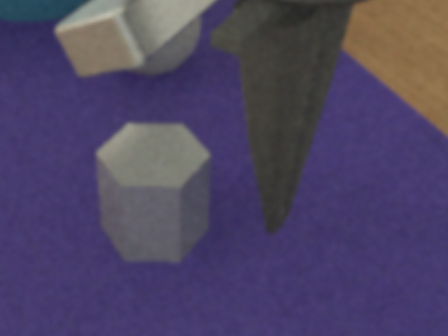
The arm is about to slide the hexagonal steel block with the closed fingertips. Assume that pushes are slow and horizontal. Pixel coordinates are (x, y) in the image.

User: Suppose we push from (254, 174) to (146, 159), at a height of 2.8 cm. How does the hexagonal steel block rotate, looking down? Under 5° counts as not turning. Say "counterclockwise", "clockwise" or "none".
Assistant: counterclockwise
